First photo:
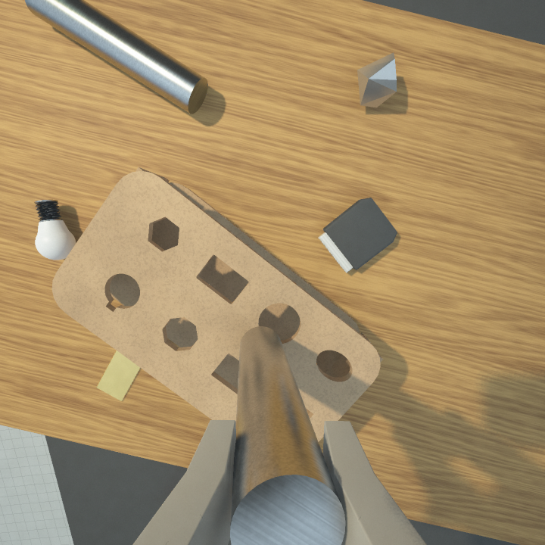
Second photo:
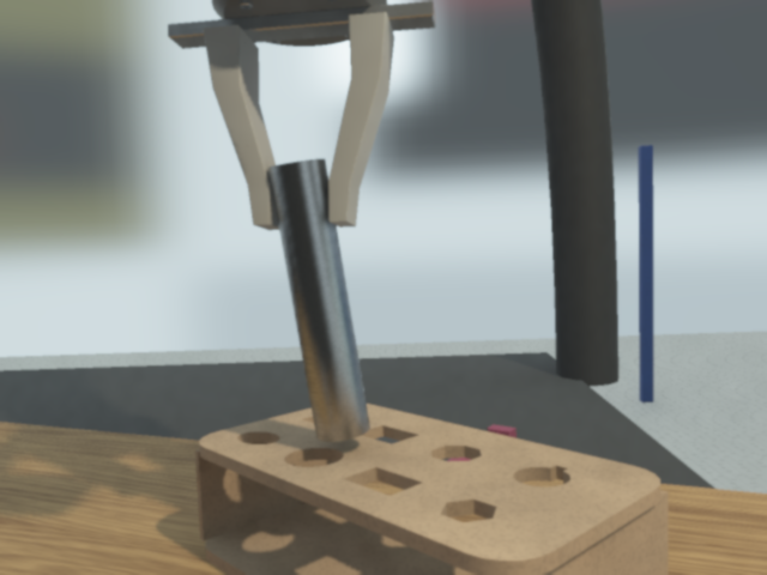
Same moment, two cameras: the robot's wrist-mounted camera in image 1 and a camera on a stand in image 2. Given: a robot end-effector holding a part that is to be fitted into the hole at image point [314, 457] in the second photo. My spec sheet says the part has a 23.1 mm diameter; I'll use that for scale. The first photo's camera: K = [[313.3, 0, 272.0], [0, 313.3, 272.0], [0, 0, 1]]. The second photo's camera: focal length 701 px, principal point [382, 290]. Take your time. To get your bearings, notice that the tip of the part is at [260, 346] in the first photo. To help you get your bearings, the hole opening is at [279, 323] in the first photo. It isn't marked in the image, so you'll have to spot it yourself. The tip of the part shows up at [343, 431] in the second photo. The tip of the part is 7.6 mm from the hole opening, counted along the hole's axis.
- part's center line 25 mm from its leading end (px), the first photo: [263, 363]
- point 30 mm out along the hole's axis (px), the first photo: [279, 343]
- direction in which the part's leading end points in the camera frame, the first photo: [-0.09, -0.09, 0.99]
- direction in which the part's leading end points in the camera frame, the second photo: [0.16, 0.98, 0.14]
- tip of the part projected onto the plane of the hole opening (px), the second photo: [344, 448]
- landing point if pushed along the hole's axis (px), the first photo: [261, 341]

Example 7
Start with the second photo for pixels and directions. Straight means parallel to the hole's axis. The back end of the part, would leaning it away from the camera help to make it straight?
Yes

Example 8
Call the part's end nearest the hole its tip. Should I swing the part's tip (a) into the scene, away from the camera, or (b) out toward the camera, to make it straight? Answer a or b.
b

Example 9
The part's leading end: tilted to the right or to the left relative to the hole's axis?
right

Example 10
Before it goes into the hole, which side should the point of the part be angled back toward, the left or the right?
It should be angled back toward the left.

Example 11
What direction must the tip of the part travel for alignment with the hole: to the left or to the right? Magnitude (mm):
13 mm left

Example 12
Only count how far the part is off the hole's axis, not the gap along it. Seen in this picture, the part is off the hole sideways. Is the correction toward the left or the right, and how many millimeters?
Toward the left, 13 mm

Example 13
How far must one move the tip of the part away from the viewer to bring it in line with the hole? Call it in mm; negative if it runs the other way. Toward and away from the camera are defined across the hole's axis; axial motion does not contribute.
-8

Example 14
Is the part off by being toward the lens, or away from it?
Away from the lens, 8 mm.
